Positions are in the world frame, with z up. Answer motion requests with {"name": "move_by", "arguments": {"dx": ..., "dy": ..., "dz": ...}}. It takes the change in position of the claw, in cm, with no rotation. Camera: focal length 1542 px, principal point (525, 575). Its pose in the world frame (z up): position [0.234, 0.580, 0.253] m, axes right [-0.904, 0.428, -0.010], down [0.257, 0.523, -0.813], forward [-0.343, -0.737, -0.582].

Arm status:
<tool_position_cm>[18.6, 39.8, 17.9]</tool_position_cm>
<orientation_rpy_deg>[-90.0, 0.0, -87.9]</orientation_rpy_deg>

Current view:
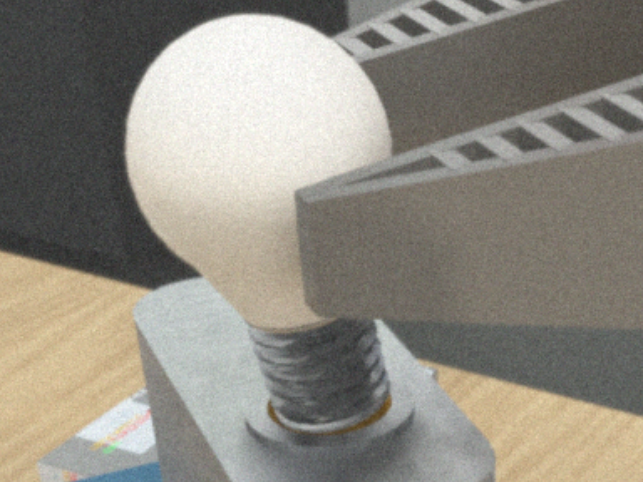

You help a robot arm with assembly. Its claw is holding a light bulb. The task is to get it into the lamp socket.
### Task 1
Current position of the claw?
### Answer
[18.6, 39.8, 17.9]
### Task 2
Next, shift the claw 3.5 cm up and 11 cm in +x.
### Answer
{"name": "move_by", "arguments": {"dx": 11.0, "dy": 0.0, "dz": 3.5}}
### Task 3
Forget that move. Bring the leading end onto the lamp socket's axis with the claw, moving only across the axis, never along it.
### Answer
{"name": "move_by", "arguments": {"dx": 0.0, "dy": -0.2, "dz": 0.0}}
